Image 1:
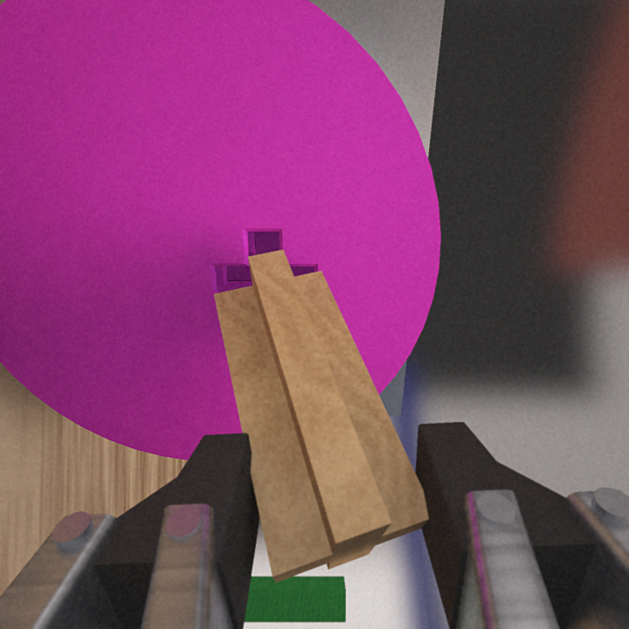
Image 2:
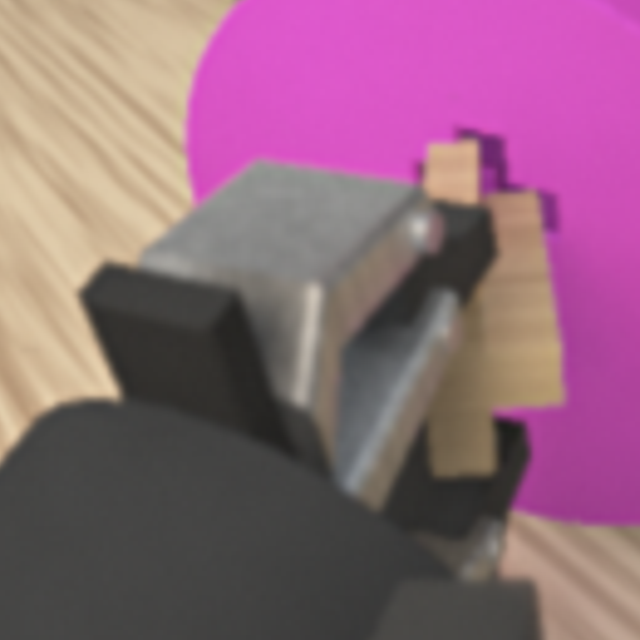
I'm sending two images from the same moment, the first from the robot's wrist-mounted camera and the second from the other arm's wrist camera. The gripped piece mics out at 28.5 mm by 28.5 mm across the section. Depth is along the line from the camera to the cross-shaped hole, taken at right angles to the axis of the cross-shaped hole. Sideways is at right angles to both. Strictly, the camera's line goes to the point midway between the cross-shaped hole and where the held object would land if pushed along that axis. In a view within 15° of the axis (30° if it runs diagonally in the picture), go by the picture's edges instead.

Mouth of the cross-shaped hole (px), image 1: (264, 282)
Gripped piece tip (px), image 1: (270, 293)
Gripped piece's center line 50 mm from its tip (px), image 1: (331, 479)
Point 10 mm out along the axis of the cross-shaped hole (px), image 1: (260, 293)
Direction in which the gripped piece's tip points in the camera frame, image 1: [-0.30, -0.74, 0.60]
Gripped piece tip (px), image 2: (458, 219)
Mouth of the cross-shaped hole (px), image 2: (484, 199)
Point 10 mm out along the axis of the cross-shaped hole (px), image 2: (460, 231)
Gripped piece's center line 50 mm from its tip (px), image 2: (456, 342)
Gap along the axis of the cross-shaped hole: 1.00 cm
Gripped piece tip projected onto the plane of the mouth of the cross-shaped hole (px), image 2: (483, 188)
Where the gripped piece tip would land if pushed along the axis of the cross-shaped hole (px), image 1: (273, 281)
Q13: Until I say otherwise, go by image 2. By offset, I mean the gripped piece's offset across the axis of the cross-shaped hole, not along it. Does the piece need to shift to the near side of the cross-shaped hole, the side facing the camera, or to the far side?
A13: far
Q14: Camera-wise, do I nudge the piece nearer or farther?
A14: farther
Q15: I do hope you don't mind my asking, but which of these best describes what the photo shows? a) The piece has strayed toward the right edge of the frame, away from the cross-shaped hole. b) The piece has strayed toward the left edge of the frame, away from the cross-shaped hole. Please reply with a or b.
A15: b
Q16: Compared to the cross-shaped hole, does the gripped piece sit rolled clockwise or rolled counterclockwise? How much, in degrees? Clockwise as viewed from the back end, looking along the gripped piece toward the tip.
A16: Counterclockwise, 4°
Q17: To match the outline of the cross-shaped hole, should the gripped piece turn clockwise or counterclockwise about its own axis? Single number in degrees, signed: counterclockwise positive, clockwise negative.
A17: -4
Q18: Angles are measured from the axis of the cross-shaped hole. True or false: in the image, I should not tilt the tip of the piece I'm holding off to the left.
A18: True
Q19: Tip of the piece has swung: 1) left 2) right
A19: 1
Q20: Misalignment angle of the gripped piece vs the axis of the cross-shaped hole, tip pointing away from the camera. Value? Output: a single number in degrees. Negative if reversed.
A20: +31
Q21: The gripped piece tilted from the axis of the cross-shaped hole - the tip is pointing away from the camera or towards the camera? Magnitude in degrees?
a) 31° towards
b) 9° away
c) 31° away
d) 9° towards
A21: c
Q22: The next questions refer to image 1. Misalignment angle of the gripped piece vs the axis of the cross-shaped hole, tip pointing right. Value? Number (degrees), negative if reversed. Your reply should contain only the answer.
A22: -26
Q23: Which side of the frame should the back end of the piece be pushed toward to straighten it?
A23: Left
